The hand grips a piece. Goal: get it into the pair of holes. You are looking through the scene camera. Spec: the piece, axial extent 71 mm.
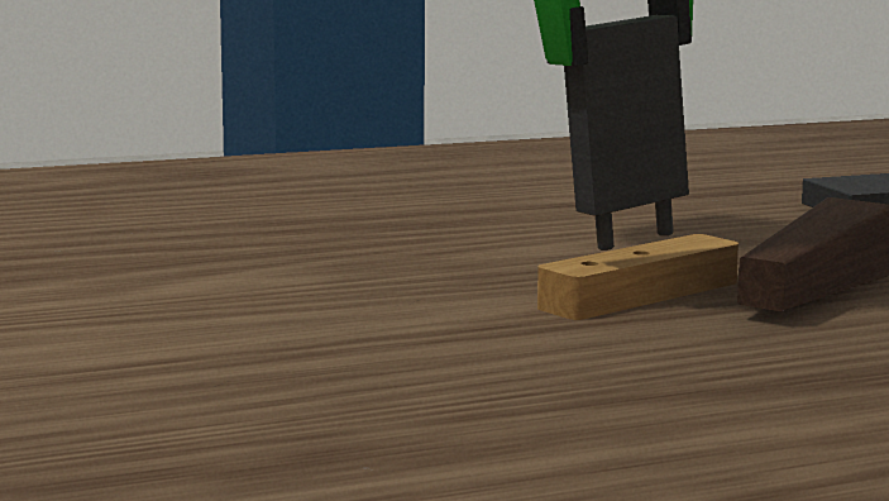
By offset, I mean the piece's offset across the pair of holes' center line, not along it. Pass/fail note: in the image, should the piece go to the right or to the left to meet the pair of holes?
To the left

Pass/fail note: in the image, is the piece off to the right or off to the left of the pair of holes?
Off to the right

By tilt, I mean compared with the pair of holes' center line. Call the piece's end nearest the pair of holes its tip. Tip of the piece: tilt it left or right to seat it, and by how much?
Left by 6°

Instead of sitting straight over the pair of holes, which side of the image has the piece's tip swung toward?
Right

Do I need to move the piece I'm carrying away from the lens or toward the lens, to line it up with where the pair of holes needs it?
I need to move it away from the lens.
